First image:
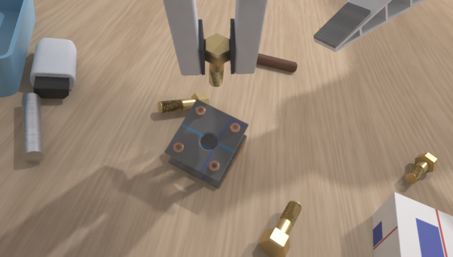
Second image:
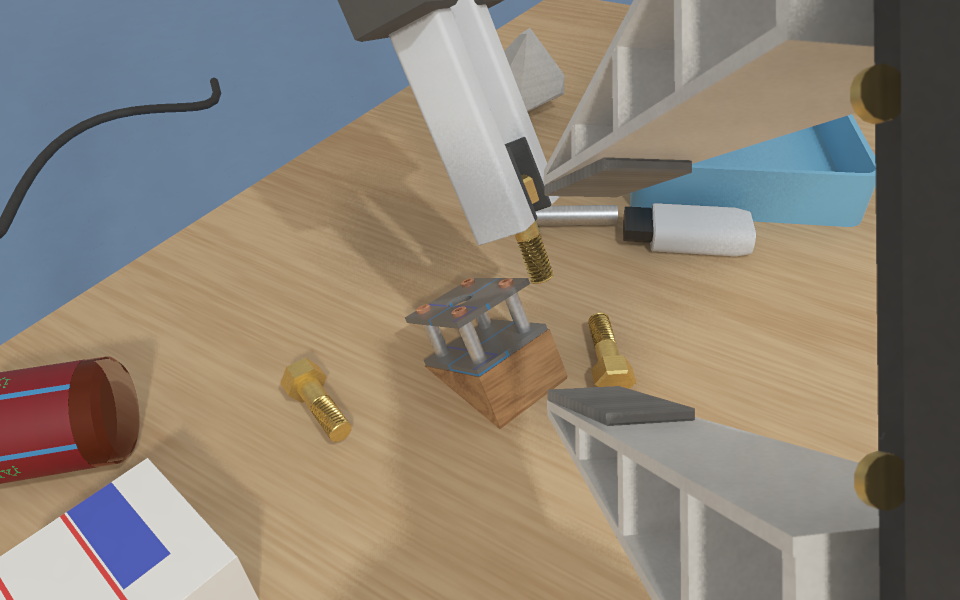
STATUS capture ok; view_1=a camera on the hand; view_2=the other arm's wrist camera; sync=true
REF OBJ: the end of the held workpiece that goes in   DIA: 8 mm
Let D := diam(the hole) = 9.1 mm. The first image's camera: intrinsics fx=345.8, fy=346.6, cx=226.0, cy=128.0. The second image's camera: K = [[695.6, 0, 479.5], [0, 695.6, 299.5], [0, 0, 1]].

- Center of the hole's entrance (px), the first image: (208, 141)
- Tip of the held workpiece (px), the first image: (215, 81)
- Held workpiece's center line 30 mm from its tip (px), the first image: (217, 48)
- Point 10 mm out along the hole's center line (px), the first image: (208, 134)
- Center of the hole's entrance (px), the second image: (459, 300)
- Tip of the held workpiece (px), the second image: (542, 278)
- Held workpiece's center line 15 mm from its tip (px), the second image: (527, 235)
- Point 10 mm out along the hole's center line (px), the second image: (448, 274)
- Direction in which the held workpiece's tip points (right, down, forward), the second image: [0.33, 0.89, 0.32]
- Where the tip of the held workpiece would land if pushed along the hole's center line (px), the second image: (544, 284)
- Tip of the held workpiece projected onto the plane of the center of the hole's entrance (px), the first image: (215, 83)

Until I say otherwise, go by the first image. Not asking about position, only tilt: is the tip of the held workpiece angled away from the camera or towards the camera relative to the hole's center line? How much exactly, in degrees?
Towards, 3°

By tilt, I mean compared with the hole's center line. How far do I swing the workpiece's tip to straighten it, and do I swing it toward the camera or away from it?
3°, away from the camera

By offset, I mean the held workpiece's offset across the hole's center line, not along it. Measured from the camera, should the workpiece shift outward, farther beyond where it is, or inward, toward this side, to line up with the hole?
Inward

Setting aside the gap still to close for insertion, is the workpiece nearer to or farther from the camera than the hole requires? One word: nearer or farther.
farther

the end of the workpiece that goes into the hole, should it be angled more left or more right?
right

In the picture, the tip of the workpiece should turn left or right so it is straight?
right

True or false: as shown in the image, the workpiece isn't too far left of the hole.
True

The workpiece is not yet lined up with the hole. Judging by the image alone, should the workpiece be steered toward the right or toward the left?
Toward the left

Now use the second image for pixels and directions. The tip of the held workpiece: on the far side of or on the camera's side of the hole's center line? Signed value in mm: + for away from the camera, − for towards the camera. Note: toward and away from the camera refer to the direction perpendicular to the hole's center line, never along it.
-20

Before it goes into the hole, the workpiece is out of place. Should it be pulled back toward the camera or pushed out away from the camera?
Pushed out
